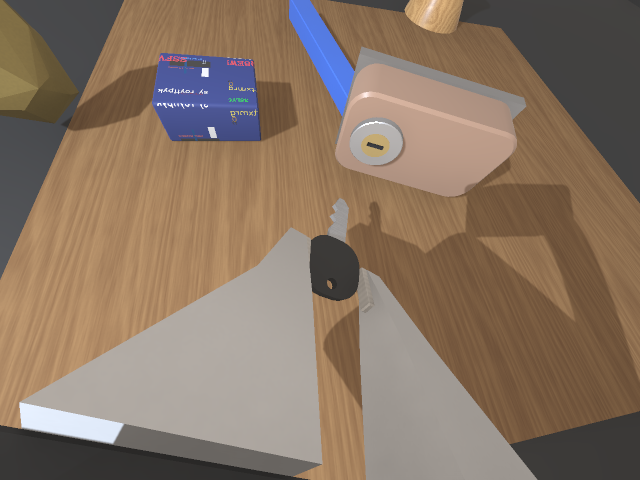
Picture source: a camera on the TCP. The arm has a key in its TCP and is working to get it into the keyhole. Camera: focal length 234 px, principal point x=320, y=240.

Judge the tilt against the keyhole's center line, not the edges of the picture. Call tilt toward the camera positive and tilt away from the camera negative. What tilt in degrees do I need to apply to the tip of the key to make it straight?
+5°

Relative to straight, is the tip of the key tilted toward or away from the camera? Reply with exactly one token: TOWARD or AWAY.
AWAY

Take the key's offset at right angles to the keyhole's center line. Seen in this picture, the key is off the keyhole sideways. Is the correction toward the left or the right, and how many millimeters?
Toward the right, 10.8 mm

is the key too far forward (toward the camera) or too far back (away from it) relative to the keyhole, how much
too far back, 1.5 mm

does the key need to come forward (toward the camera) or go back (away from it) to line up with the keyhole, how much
forward, 1.5 mm

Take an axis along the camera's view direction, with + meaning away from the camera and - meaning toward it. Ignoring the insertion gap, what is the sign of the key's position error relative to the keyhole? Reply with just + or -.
+

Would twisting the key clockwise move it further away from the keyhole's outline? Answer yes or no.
Yes

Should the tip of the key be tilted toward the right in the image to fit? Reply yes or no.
yes

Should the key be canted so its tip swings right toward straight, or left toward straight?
Right
